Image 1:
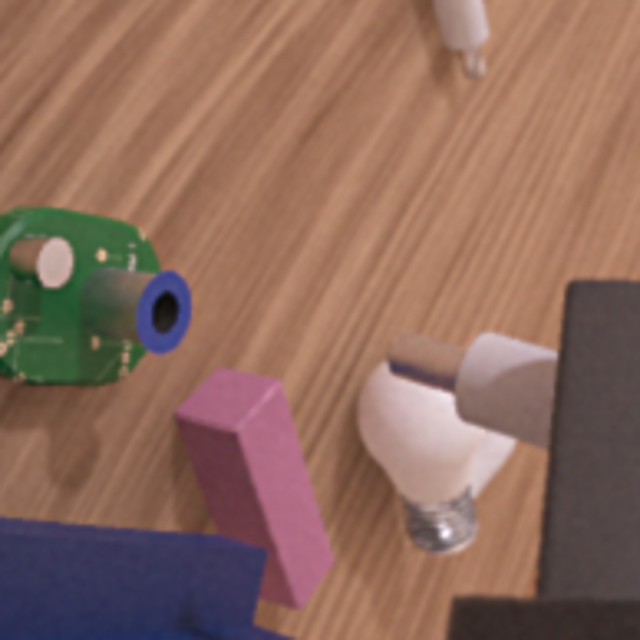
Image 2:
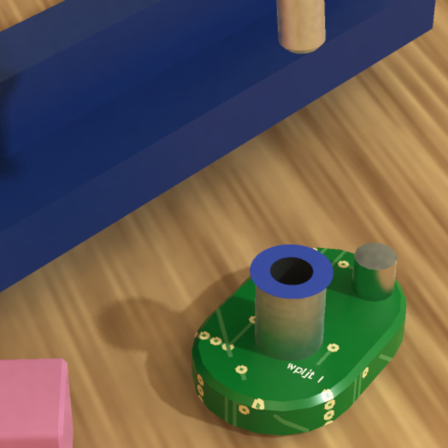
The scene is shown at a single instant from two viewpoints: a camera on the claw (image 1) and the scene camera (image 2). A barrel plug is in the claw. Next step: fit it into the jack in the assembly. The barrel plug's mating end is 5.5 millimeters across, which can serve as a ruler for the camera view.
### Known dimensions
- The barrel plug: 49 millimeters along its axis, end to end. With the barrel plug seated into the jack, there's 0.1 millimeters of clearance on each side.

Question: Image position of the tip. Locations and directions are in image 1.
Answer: [395, 351]
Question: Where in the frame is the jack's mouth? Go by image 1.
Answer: [165, 312]
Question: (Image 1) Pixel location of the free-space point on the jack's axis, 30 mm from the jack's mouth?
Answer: [354, 347]
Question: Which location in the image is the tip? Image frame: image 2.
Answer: [302, 45]
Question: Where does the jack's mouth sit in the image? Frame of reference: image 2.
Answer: [291, 271]
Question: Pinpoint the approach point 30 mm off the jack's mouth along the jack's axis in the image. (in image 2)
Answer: [299, 80]
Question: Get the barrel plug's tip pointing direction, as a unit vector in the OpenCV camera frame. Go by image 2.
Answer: [0.04, 0.79, 0.61]
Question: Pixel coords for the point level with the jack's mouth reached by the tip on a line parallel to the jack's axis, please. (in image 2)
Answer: [292, 274]
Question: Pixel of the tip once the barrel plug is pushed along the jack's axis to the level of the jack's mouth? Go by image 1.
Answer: [167, 309]
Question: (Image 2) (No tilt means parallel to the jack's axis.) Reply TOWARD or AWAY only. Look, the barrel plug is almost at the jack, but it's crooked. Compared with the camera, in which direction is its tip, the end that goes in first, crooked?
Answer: TOWARD
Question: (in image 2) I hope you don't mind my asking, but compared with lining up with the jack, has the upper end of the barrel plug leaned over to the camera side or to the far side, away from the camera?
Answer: Far side
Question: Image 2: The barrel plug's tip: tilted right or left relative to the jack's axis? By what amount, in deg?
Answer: 4° right
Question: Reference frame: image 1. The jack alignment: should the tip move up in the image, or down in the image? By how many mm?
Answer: 0 mm
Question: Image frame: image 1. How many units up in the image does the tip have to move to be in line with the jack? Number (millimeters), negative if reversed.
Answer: 0
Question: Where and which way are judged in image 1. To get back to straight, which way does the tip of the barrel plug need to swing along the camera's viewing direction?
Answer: Toward the camera
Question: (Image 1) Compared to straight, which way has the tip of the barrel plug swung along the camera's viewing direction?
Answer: Away from the camera
